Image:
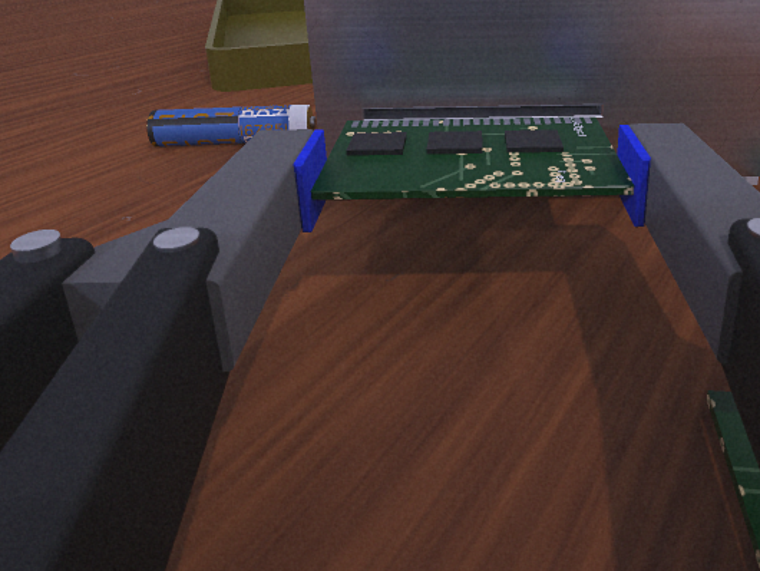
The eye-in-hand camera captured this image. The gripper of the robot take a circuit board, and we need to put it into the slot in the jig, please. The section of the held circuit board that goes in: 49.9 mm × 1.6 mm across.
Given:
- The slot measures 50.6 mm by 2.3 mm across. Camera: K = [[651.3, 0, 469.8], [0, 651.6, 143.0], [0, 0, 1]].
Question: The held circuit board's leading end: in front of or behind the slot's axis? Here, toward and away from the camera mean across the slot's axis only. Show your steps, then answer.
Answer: Leading end at [471, 122], slot at [482, 112]
Gap along the axis ≈ 7.4 mm
Pushed straight in, it lands at [471, 110]
Its miss has a component of 2.8 px toward the viewer
Scale that way ≈ 4.47 px/mm
Offset = 2.8 / 4.47 = 0.6 mm
=> in front
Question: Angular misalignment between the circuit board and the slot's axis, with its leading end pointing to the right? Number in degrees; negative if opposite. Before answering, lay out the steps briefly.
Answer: Leading end at [471, 122]
30 mm back along its center line: [472, 185]
If it were straight, that would be at [472, 185]
The difference has a component of 0.0 px to the right
At about 6.31 px/mm, that's 0.0 / 6.31 = 0.0 mm
Its tail end leans asin(0.0 / 30) = 0° that way
=> 0
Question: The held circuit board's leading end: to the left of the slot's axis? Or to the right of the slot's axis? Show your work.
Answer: Leading end at [471, 122], slot at [482, 112]
Gap along the axis ≈ 7.4 mm
Pushed straight in, it lands at [471, 110]
Its miss has a component of 11.2 px to the left
Scale that way ≈ 4.71 px/mm
Offset = 11.2 / 4.71 = 2.4 mm
=> left
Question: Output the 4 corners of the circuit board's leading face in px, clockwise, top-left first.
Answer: [349, 120], [592, 116], [592, 123], [350, 127]
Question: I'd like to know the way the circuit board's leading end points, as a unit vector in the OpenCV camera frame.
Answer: [0.00, -0.36, 0.93]
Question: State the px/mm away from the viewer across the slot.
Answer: 4.5
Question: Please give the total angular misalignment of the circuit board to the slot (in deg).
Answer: 0 degrees
